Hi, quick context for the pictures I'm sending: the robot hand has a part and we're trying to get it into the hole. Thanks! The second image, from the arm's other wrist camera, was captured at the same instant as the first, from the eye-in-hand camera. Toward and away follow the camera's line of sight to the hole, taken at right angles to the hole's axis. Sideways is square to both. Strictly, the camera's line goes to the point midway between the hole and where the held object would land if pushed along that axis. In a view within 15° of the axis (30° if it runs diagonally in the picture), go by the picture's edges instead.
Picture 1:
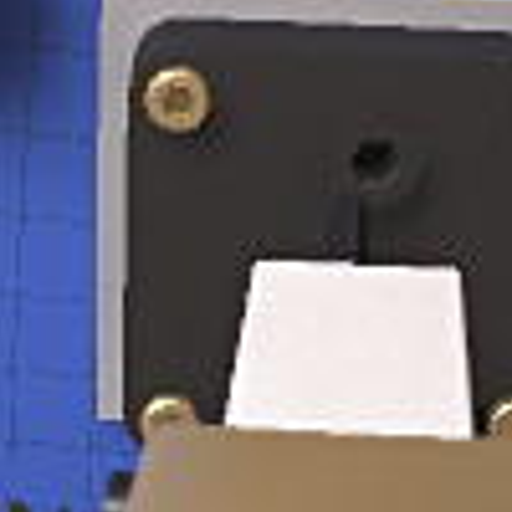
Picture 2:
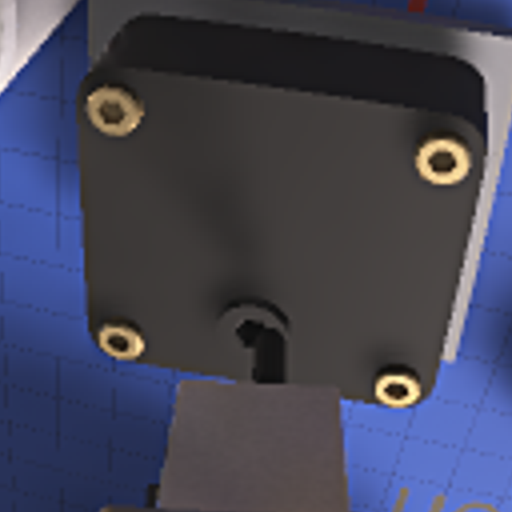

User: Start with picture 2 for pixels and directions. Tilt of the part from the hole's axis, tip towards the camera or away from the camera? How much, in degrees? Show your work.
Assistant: If it were straight, the part would be seen about 42° from end-on
It's seen about 30° from end-on
Its back end leans 42 - 30 = 12° towards the camera, so its tip points away from the camera
=> 12° away
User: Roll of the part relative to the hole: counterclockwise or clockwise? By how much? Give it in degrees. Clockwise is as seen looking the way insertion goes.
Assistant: Unclear from this view: probably between 25° clockwise and 7° counterclockwise. A closer look or another angle would help.
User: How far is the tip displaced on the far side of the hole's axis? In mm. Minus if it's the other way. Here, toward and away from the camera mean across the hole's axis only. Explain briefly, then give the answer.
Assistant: Picture 2: tip at (270, 339), hole at (252, 334)
Picture 1: tip at (349, 208), hole at (375, 163)
Let g be the gap along the axis, d the offset away from picture 2's camera, and s the offset to the right in picture 2
s ≈ 2.6 mm
In picture 2 it looks 0.0 mm out along the axis: 0.67 g + 0.74 d - 0.01 s = 0.0
In picture 1 it looks 3.1 mm out along the axis: 0.33 g - 0.76 d - 0.56 s = 3.1
Solving: g = 4.5 mm, d = -4.0 mm
=> -4.0
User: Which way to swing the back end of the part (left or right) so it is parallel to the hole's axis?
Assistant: left
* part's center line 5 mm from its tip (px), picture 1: (348, 233)
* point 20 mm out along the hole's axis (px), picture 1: (406, 227)
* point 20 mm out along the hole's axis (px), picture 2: (222, 435)
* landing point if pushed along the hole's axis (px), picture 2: (276, 318)
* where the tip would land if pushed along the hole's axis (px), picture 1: (344, 194)
